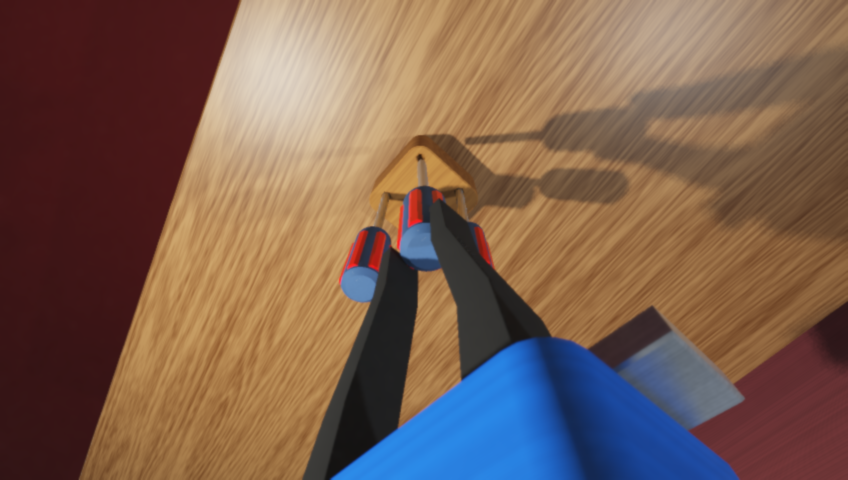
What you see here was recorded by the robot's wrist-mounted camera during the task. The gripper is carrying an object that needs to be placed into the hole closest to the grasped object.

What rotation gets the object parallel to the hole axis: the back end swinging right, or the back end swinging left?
left

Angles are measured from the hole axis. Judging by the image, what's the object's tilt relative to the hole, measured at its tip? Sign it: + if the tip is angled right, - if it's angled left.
-2.0°

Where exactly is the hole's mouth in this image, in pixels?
[420, 158]

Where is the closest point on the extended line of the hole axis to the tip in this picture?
[419, 167]

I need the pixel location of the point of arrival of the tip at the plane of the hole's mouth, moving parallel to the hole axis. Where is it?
[422, 154]

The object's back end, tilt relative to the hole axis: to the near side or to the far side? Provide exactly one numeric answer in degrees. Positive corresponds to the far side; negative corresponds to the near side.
-2.6

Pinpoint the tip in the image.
[421, 163]

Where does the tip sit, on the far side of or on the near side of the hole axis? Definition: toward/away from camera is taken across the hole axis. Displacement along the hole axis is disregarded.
near side

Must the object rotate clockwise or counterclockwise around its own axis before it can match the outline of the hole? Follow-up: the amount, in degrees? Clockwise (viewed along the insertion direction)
Hard to tell from this view: somewhere between 9.0° clockwise and 21.0° counterclockwise. I'd look again from closer, or from another side.

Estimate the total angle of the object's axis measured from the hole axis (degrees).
3.3°

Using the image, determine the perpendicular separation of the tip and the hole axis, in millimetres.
3.4 mm
